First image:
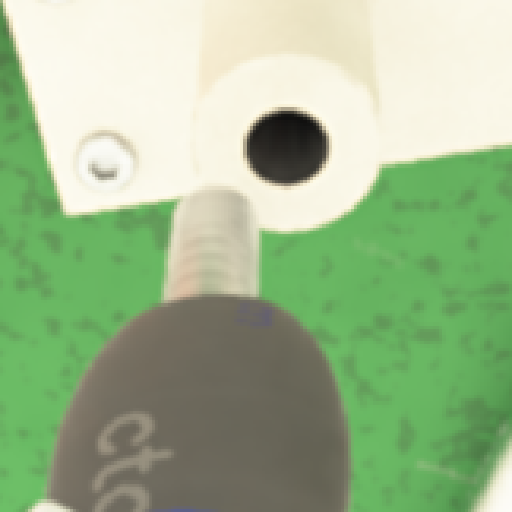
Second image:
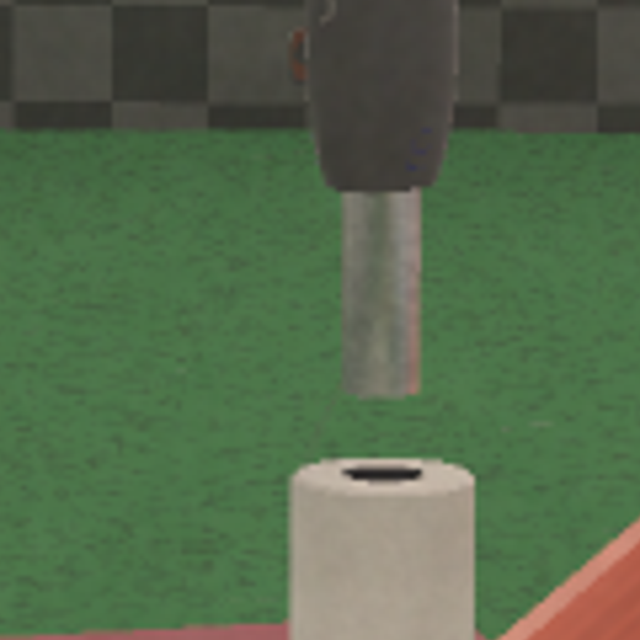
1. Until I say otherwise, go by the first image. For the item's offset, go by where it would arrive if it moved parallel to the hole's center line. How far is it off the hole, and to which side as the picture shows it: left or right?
5 mm to the left

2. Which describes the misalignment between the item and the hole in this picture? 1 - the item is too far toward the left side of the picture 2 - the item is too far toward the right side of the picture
1

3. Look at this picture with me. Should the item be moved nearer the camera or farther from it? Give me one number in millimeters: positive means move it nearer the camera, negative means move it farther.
+3 mm

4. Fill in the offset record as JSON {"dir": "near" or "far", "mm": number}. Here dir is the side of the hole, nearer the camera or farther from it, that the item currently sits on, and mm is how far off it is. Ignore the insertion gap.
{"dir": "far", "mm": 3}

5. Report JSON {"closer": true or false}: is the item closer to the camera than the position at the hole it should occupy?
{"closer": false}
